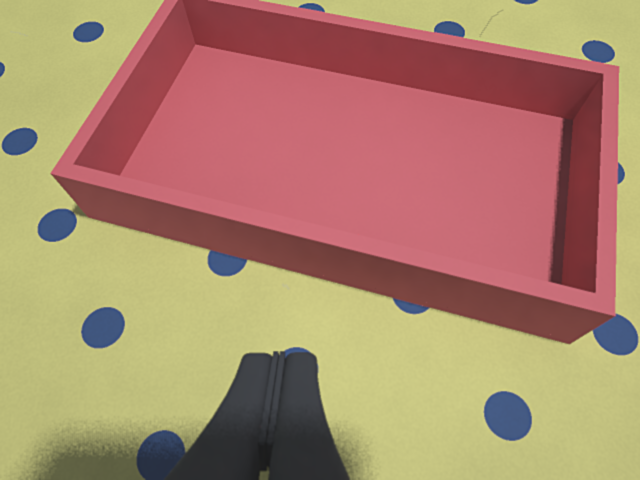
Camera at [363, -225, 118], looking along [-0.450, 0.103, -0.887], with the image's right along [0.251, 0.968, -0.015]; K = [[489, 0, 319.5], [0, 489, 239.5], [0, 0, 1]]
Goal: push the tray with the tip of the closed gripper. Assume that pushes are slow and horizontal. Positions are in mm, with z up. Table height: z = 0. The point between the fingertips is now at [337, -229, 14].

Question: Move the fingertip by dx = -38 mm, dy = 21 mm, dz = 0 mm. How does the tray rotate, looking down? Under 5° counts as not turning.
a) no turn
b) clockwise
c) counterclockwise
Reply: a

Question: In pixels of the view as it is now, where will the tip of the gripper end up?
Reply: [327, 195]

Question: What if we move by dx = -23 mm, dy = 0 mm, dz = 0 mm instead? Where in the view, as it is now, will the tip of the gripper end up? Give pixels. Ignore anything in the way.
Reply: [258, 267]

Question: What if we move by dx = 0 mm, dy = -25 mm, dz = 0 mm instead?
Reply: [164, 392]
